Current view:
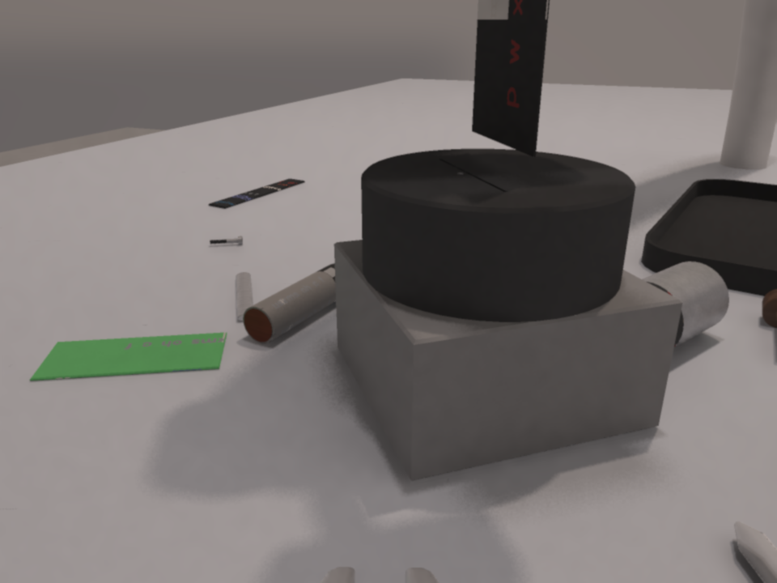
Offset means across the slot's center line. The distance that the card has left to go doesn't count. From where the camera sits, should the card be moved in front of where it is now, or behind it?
in front
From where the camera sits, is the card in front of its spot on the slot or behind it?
behind
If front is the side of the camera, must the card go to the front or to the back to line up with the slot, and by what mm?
To the front, 15.5 mm.
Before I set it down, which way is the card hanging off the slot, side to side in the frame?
Right
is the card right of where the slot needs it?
yes
